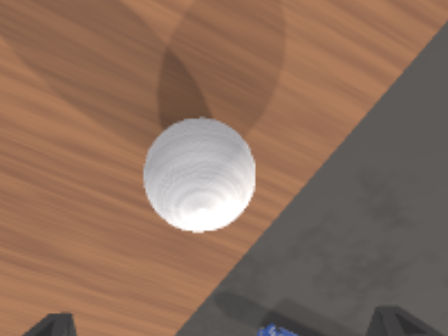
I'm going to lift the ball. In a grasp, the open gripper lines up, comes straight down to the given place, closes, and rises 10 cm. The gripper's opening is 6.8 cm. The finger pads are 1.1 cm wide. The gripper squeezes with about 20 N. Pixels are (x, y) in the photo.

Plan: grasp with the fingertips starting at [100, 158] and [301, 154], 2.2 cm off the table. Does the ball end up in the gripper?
Yes.
